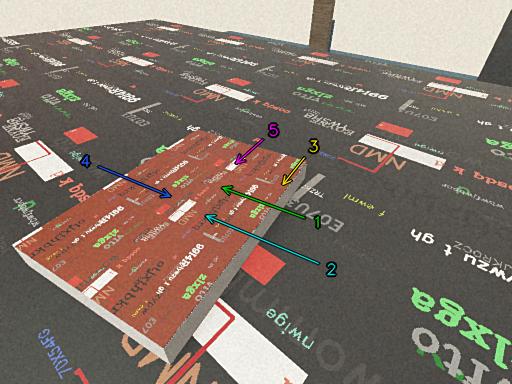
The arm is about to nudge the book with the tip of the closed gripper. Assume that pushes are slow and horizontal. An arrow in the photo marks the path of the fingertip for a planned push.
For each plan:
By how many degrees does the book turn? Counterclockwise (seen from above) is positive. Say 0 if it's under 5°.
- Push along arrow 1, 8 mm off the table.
23
